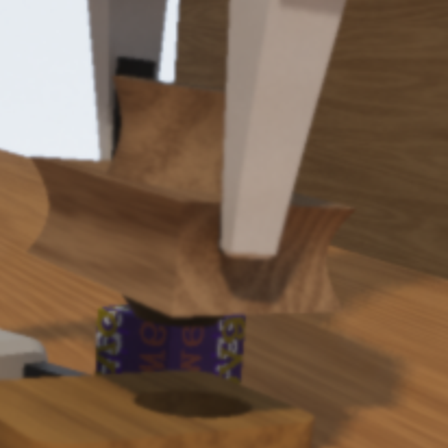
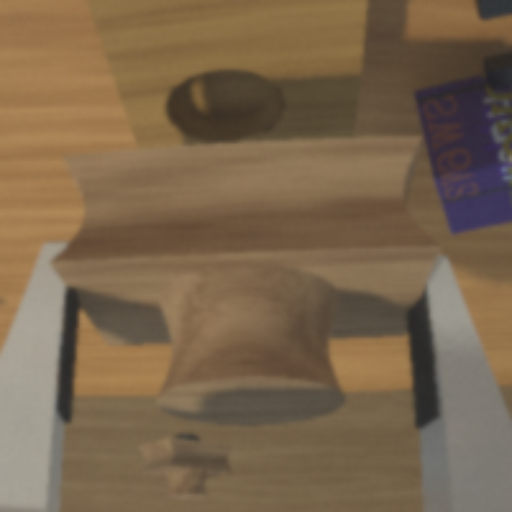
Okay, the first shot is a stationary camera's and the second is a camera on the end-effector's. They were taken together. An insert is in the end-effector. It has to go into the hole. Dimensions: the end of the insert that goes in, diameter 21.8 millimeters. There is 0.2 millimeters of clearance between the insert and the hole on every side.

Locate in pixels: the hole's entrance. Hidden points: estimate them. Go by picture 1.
[192, 402]

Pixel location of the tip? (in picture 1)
[176, 318]

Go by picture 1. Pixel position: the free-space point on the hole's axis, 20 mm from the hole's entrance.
[199, 299]

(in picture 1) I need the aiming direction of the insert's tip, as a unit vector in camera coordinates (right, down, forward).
[-0.13, 0.94, 0.32]

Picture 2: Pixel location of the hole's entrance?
[225, 108]

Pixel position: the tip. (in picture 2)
[246, 169]

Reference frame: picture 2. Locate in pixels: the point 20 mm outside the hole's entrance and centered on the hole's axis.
[231, 198]

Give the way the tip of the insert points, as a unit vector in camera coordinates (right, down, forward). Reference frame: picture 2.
[0.02, -0.92, 0.38]

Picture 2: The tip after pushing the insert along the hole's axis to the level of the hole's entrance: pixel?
[241, 98]

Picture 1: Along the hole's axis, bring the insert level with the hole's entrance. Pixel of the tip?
[171, 399]

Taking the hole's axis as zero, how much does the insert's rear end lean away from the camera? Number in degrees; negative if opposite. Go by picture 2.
0

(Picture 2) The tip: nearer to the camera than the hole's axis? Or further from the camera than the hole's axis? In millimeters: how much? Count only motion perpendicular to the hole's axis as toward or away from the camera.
nearer, 2.8 mm

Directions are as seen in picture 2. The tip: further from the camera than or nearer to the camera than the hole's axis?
nearer

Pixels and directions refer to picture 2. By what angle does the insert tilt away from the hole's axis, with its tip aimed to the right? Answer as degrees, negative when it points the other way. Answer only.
2
